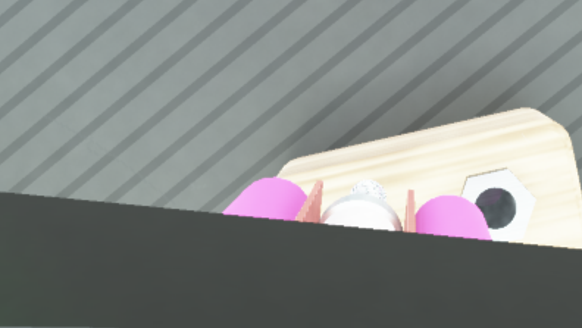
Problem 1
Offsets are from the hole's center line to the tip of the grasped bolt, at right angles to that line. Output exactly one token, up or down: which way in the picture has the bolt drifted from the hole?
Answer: up
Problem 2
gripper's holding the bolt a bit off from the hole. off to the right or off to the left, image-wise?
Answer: to the left
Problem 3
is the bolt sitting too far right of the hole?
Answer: no
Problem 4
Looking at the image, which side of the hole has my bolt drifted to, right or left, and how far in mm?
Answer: Left, 27.7 mm
